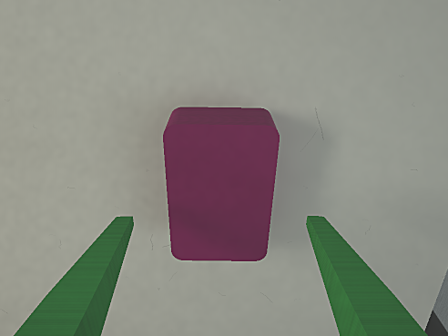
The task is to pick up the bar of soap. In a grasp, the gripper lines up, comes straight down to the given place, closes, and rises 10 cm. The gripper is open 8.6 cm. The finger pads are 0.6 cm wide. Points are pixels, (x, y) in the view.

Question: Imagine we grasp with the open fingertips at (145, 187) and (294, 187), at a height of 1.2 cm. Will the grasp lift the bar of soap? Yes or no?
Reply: Yes
